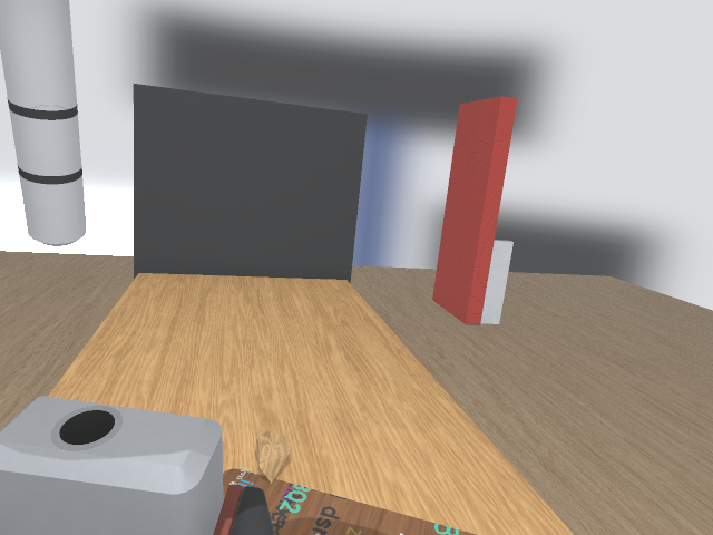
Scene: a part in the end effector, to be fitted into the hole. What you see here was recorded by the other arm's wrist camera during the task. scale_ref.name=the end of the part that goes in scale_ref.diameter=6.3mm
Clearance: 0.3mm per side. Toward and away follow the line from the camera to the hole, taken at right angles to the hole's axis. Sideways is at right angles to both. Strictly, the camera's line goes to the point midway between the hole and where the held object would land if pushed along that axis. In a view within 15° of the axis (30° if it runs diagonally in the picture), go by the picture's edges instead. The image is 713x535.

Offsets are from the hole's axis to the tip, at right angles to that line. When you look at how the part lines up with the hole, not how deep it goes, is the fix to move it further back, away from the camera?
No
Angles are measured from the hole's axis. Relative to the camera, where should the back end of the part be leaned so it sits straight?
Away from the camera
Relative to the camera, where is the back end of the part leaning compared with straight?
Toward the camera
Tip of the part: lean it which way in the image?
Right
